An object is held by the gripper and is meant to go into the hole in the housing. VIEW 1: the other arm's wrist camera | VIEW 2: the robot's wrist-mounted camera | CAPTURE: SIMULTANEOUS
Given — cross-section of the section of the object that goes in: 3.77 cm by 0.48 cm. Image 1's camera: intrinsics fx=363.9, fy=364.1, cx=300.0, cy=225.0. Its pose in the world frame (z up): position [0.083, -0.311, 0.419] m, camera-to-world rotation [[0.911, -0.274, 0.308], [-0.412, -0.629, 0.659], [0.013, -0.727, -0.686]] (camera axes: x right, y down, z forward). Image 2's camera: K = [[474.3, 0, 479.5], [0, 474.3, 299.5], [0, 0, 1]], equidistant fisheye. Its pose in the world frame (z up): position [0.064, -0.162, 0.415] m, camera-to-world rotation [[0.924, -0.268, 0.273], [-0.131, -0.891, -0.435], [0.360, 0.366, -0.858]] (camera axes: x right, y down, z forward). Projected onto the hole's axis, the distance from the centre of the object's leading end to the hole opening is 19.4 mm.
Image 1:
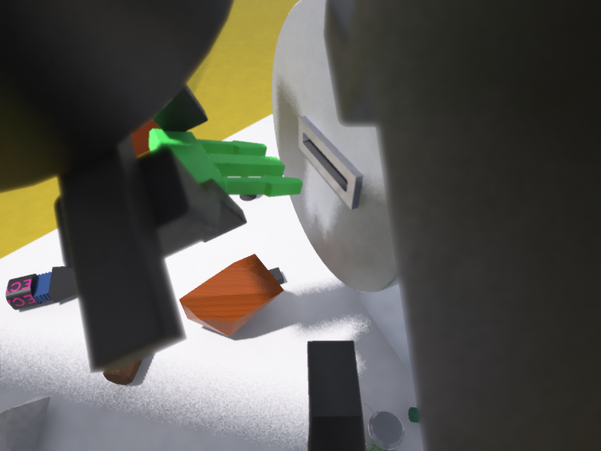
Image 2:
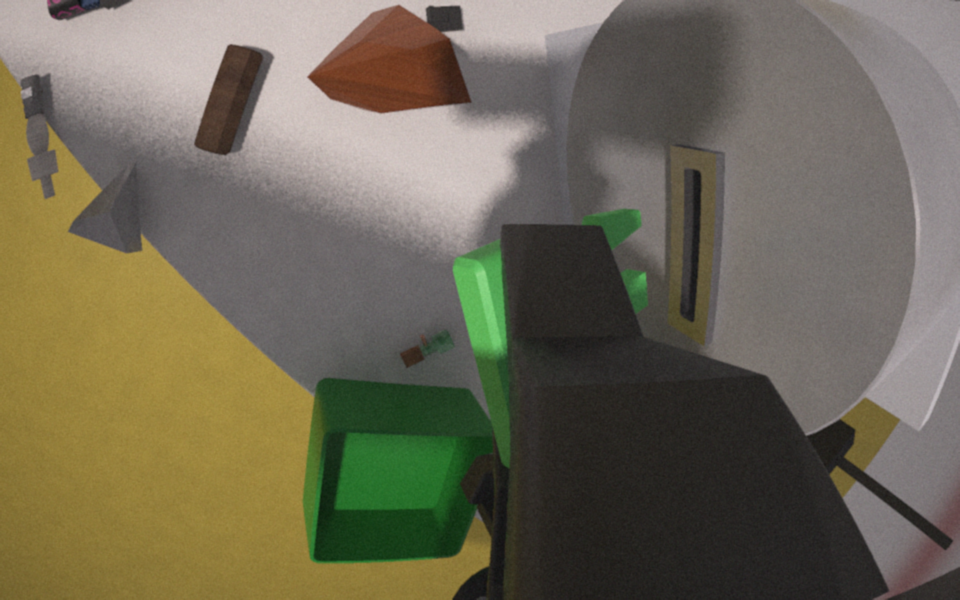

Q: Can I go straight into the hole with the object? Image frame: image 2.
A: Not yet. Tilt the object's tail end 10 deg up in the image and 15 deg away from the camera, pivoting on its leading end. Turn it 6 deg clockwise, as seen from its tail end. Move the object 4.4 mm up in the image and 1.8 mm away from the camera. Then push it straight in.
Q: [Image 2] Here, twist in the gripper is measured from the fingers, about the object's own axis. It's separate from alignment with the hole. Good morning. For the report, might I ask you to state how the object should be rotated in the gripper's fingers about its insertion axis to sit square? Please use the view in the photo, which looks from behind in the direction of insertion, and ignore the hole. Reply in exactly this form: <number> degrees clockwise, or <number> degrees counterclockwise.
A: 27 degrees clockwise
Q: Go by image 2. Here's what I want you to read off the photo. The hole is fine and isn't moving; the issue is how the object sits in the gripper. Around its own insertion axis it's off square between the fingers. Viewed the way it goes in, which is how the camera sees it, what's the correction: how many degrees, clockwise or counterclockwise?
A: 27 degrees clockwise
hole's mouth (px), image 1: (323, 160)
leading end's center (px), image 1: (280, 167)
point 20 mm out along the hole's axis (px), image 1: (276, 171)
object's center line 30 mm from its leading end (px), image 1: (198, 164)
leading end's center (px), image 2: (638, 286)
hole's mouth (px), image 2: (691, 248)
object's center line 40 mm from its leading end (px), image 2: (499, 376)
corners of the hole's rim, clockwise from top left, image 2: (683, 166), (701, 170), (694, 324), (679, 315)
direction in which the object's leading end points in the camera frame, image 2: [0.77, -0.39, 0.51]
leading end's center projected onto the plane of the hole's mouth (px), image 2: (701, 265)
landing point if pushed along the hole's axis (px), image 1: (327, 155)
